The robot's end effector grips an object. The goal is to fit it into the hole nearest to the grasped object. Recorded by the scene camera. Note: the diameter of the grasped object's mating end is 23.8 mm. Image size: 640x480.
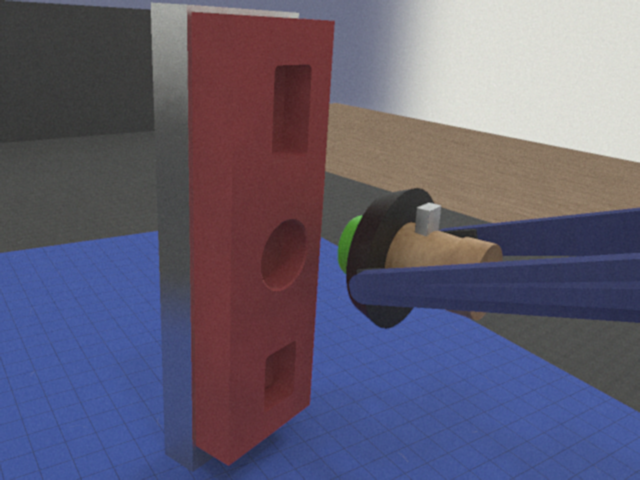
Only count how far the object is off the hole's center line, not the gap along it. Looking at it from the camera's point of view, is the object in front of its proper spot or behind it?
behind
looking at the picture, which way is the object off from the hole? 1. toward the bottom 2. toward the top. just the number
2
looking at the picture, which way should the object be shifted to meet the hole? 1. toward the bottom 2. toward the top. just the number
1
